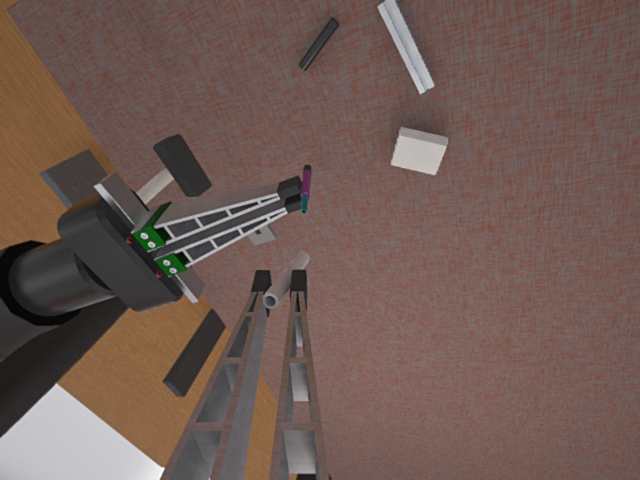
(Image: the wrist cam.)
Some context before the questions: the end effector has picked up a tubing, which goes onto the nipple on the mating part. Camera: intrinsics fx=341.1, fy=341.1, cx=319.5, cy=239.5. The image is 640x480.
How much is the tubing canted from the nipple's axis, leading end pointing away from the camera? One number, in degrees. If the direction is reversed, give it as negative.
+15
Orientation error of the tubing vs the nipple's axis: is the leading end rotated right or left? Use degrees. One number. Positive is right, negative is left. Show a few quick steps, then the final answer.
Leading end at (303, 257)
50 mm back along its center line: (272, 298)
If it were straight, that would be at (298, 325)
The difference has a component of 27.9 px left
At about 2.31 px/mm, that's 27.9 / 2.31 = 12.1 mm
Its tail end leans asin(12.1 / 50) = 14° that way, so its leading end points right
=> +14
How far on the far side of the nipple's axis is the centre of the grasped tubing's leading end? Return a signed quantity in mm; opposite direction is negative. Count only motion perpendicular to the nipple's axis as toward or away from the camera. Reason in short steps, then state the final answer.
Leading end at (303, 257), nipple at (303, 211)
Gap along the axis ≈ 33.3 mm
Pushed straight on, it lands at (305, 225)
Its miss has a component of 14.0 px away from the camera
Scale that way ≈ 1.35 px/mm
Offset = 14.0 / 1.35 = 10.4 mm
=> +10.4
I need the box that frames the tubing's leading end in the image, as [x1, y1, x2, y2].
[296, 250, 309, 263]
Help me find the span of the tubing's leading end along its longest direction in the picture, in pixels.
13 px
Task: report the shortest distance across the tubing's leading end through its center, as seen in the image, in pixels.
12 px
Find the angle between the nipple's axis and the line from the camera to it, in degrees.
30°
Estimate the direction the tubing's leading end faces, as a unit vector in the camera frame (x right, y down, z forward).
[0.22, -0.31, 0.93]
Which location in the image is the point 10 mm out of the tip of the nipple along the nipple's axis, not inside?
(303, 219)
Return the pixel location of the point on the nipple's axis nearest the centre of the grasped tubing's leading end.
(301, 241)
